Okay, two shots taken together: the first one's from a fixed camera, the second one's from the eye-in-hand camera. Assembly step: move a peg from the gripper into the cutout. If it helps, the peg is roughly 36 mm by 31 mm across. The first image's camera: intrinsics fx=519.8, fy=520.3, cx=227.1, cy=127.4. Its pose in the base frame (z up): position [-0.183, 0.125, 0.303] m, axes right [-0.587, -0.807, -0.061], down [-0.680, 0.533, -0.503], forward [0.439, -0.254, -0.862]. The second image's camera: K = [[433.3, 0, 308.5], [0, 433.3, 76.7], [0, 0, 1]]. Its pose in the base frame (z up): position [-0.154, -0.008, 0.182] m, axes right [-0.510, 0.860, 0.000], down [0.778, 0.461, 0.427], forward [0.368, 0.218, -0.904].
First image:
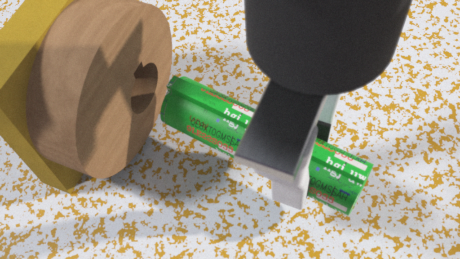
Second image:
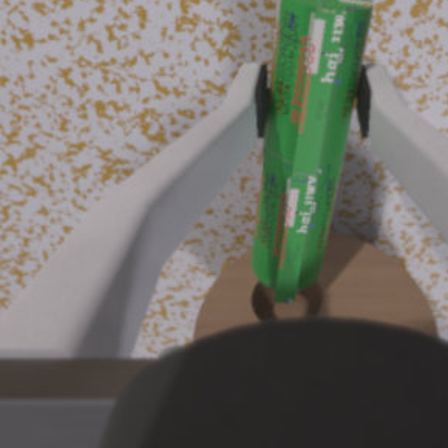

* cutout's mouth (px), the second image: [287, 296]
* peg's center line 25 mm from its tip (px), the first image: [210, 117]
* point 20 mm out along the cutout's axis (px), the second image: [286, 265]
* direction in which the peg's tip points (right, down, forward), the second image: [-0.13, 0.90, 0.42]

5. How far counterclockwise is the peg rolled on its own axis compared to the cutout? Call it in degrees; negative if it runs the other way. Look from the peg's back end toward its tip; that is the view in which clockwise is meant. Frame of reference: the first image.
0.0

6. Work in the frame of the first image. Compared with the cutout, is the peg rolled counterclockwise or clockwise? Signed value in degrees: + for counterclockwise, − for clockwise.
0.0

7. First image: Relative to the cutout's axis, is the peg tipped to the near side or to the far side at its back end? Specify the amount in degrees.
3.4° to the near side

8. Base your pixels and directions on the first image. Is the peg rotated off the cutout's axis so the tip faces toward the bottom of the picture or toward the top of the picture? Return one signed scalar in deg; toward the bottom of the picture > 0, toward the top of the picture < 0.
-6.8

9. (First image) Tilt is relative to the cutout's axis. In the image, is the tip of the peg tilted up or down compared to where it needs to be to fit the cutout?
up
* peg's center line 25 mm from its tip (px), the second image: [293, 218]

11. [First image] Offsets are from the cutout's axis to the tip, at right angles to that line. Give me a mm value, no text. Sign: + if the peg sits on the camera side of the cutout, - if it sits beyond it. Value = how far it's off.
-1

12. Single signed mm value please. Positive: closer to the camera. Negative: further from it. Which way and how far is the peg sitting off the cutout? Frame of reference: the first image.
-1
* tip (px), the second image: [286, 261]
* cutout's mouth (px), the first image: [144, 88]
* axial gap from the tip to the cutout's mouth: 21 mm
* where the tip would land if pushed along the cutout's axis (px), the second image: [287, 293]
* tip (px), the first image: [175, 100]
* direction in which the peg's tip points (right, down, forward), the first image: [-0.86, -0.42, 0.30]
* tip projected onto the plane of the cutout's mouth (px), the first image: [145, 89]
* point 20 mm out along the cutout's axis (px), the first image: [174, 98]

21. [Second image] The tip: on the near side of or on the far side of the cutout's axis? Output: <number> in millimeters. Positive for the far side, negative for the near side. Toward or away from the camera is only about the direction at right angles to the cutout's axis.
2
